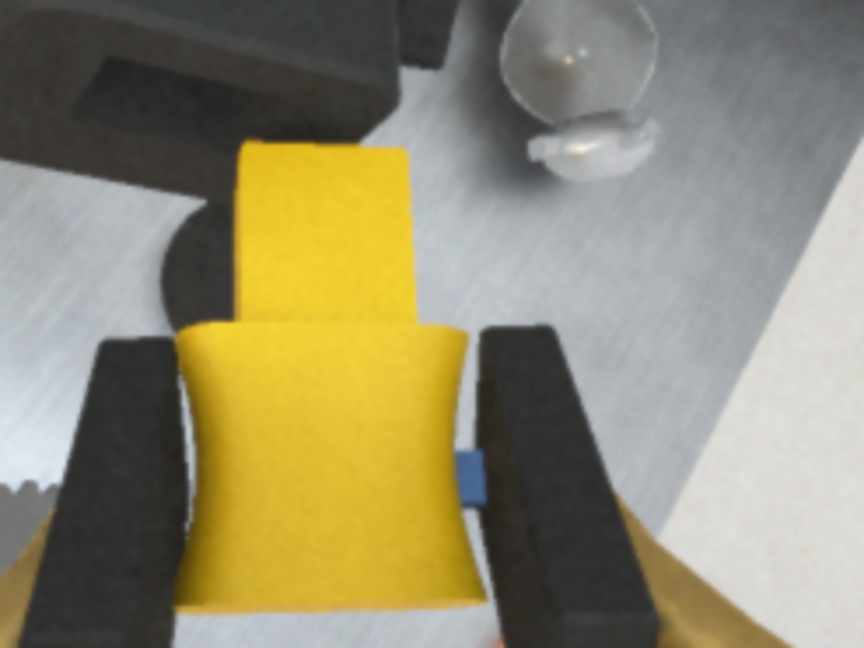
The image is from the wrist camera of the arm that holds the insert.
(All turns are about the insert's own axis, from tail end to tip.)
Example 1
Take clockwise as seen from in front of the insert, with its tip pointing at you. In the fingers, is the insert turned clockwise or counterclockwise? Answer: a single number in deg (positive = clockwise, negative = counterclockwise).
-7
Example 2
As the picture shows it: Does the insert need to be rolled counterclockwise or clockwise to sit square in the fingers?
counterclockwise
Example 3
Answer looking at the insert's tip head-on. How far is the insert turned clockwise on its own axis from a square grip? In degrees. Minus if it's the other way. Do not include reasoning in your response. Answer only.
-7
